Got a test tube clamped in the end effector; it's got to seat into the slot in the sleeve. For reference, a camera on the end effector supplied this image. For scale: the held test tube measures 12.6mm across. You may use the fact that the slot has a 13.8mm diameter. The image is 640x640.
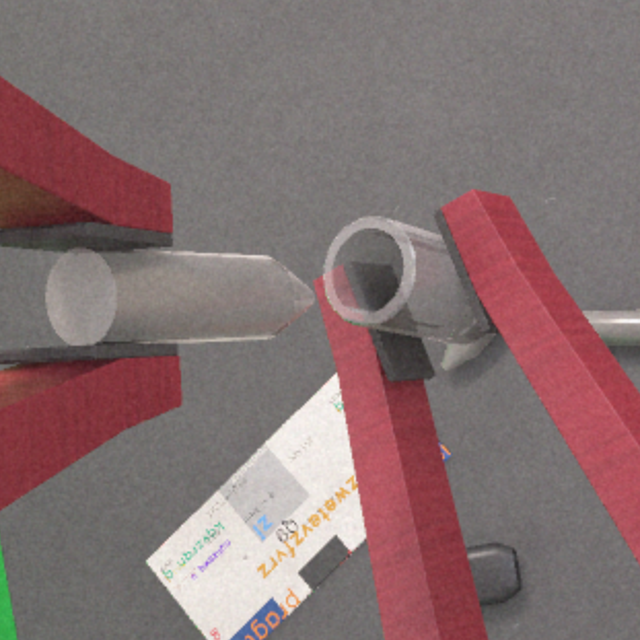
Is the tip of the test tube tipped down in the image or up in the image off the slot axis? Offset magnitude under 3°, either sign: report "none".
Up

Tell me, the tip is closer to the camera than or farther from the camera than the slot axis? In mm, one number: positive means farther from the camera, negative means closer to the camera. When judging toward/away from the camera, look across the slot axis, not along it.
4.6

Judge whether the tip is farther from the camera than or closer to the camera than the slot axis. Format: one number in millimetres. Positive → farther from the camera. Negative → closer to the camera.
4.6

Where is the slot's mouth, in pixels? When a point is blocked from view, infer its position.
(367, 270)

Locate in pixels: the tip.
(306, 297)

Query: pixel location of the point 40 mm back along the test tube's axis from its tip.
(123, 297)

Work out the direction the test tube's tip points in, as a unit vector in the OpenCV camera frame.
[0.53, -0.03, 0.85]

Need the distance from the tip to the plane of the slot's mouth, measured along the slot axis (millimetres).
8.0 mm

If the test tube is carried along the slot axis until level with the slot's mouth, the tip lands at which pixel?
(336, 303)

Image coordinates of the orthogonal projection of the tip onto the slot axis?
(338, 263)
